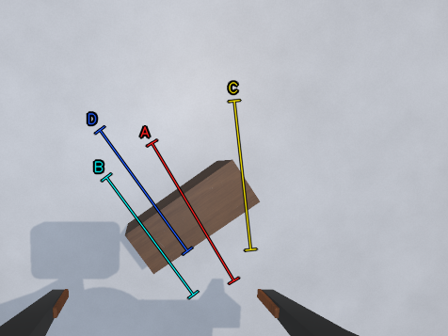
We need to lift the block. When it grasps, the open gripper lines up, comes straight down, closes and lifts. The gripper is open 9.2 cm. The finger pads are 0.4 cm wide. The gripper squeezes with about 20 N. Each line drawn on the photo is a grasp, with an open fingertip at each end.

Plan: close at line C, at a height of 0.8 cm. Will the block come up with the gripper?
No.
